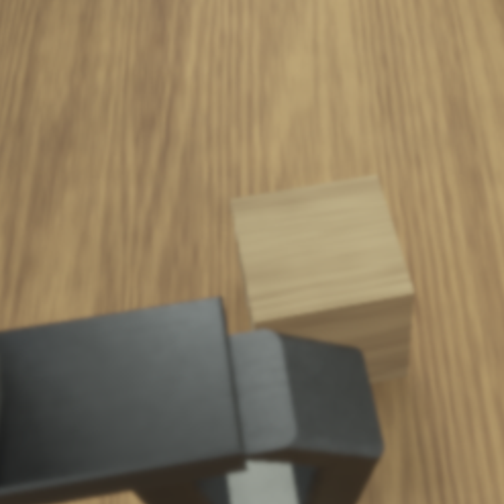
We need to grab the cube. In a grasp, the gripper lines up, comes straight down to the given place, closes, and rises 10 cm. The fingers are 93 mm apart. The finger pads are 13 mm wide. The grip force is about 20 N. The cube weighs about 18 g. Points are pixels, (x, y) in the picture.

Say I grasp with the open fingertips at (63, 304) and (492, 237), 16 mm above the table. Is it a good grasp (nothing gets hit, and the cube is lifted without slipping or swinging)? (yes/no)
yes
